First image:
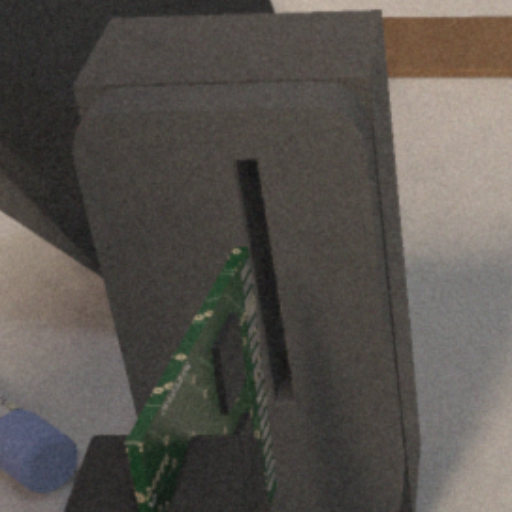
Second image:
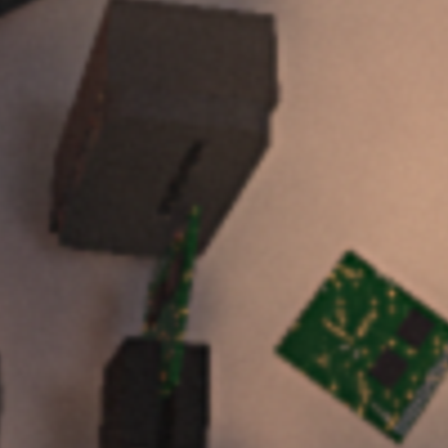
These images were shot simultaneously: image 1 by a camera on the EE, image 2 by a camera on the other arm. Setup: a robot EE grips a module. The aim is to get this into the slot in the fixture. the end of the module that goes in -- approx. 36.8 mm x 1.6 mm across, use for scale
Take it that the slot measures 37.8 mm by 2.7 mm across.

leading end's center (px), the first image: (257, 373)
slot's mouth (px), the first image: (266, 289)
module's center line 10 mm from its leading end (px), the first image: (237, 417)
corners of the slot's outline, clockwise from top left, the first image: (235, 161), (256, 160), (294, 402), (276, 403)
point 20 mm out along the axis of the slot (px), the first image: (245, 376)
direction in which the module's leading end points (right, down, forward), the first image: [0.11, -0.59, 0.80]
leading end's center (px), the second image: (174, 243)
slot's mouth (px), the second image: (179, 181)
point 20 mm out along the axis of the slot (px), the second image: (178, 262)
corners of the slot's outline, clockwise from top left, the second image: (194, 140), (206, 141), (166, 217), (155, 216)
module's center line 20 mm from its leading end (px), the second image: (163, 323)
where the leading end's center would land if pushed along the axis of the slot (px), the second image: (175, 189)
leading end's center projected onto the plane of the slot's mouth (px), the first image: (271, 316)
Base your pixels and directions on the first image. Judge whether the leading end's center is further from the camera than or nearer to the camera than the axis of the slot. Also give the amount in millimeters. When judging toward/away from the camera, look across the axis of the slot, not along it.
further, 4.1 mm
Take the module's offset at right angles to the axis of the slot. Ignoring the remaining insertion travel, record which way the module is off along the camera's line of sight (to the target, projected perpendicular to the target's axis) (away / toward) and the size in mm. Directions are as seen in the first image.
Away, 4.1 mm
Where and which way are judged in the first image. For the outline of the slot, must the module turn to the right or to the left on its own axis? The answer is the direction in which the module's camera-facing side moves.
left
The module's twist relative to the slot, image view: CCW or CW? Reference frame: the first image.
CW
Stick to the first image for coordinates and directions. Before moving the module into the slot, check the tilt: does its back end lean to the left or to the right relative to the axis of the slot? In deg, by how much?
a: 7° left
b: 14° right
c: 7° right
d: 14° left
a
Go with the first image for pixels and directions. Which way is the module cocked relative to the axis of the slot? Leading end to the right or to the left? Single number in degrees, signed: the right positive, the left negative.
+7
